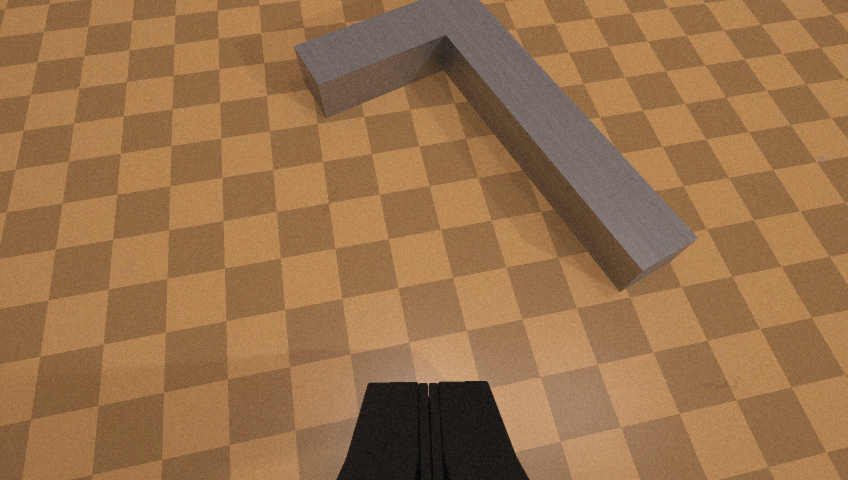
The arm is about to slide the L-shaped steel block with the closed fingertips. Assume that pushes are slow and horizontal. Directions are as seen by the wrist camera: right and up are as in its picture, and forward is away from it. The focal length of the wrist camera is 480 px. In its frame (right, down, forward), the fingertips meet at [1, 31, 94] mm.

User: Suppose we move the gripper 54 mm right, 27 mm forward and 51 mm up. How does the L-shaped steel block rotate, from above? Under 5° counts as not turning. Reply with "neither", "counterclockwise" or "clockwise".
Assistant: counterclockwise
